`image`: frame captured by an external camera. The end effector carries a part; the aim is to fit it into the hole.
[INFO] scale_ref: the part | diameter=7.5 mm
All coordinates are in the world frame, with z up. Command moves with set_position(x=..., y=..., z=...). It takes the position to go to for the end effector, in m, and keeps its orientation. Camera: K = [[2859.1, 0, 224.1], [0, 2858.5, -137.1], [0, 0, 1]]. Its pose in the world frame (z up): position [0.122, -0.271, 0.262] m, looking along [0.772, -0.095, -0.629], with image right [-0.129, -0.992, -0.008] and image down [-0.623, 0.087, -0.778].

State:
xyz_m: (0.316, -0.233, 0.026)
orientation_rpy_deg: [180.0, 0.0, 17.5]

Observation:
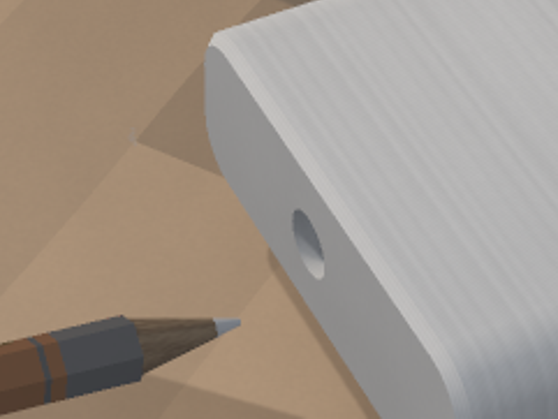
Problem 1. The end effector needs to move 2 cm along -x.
set_position(x=0.296, y=-0.233, z=0.026)
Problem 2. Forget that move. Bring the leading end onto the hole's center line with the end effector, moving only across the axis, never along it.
set_position(x=0.323, y=-0.231, z=0.026)
